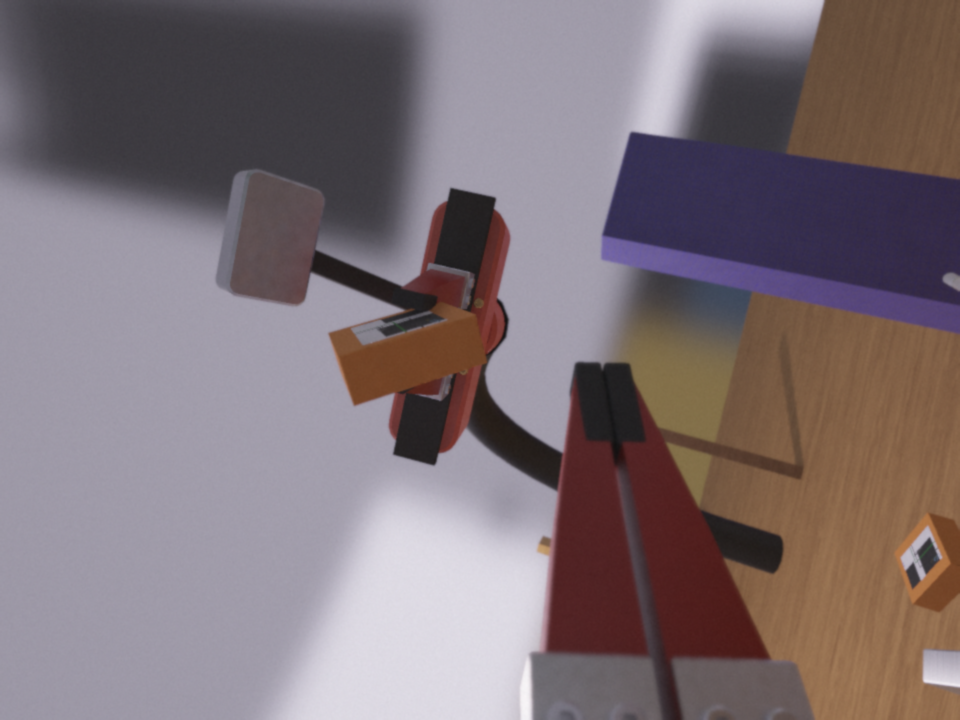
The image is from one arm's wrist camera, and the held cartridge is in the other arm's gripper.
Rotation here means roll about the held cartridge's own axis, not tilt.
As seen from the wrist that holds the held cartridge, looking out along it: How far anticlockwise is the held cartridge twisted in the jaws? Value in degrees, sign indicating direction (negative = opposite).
-27.4
